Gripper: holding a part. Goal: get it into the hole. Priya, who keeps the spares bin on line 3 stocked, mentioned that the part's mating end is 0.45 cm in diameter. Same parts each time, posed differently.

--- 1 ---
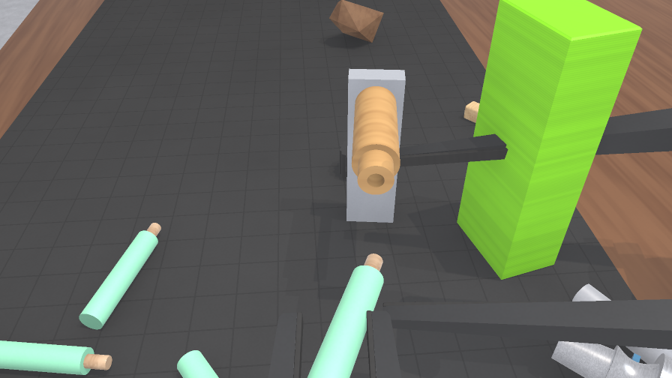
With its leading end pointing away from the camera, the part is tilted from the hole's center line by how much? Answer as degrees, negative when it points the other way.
4

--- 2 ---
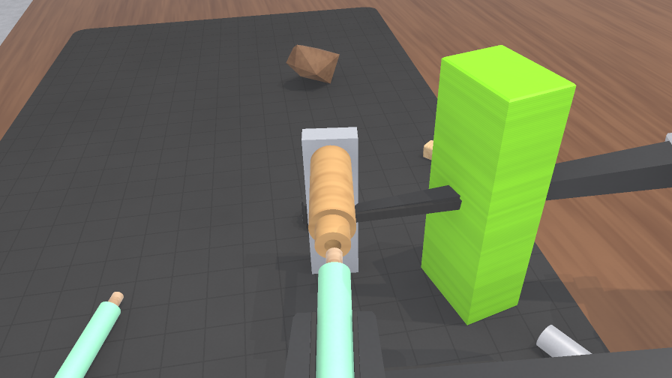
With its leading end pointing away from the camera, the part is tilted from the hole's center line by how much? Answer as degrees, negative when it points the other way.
-3

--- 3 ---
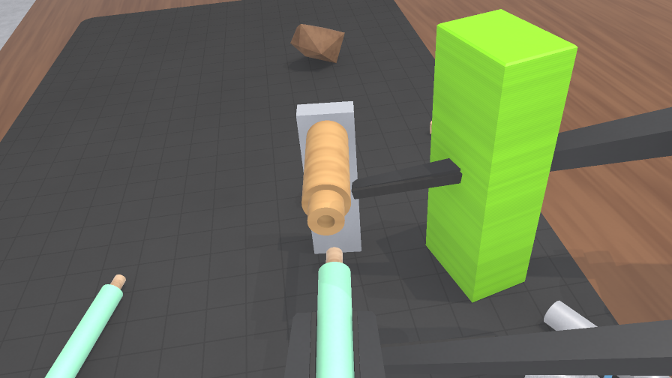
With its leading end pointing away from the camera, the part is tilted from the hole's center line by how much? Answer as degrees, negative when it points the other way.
-2

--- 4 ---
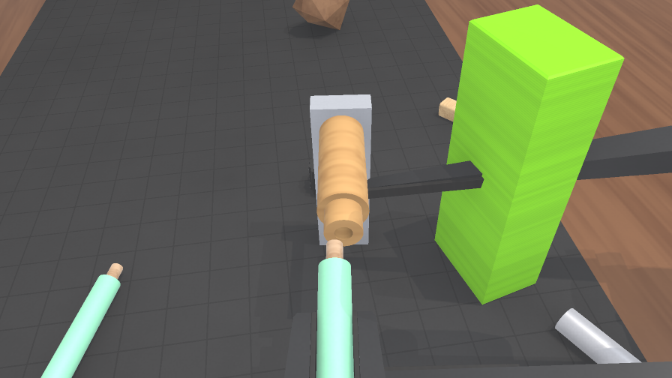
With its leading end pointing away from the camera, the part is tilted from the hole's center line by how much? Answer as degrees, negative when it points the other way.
-6
